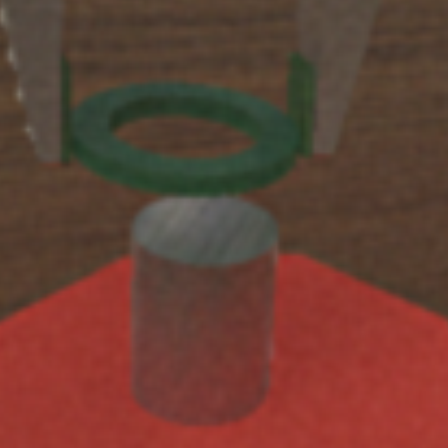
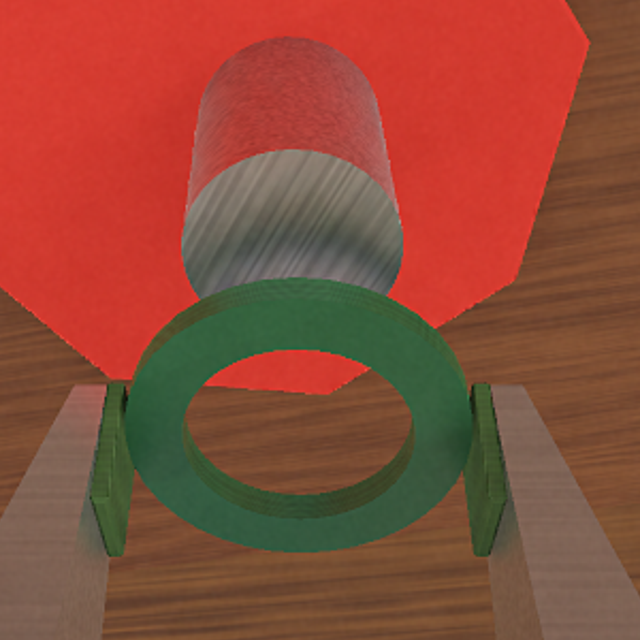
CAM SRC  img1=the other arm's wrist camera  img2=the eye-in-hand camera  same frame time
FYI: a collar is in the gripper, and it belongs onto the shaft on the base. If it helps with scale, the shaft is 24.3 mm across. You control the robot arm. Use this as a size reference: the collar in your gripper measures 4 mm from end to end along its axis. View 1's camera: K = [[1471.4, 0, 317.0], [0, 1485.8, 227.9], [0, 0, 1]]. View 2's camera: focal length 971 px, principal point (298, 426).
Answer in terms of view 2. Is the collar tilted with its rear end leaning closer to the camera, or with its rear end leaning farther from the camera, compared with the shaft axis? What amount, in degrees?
1° farther

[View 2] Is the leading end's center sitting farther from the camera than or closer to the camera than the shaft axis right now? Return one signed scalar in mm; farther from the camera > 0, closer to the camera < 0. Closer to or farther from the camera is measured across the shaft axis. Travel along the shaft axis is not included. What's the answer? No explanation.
18.8
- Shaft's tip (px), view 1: (206, 228)
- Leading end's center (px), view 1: (184, 147)
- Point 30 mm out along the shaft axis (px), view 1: (213, 58)
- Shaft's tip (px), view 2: (292, 253)
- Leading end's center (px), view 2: (298, 417)
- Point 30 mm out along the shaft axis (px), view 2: (298, 438)
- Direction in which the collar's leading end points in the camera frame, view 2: [0.01, -0.68, 0.73]
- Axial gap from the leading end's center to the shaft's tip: 5.8 mm
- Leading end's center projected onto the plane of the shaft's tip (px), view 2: (297, 385)
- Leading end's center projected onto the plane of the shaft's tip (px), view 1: (183, 177)

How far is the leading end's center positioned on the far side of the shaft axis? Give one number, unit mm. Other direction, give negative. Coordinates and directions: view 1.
18.3

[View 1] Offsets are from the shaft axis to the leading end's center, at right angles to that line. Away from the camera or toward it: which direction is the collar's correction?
Toward the camera.
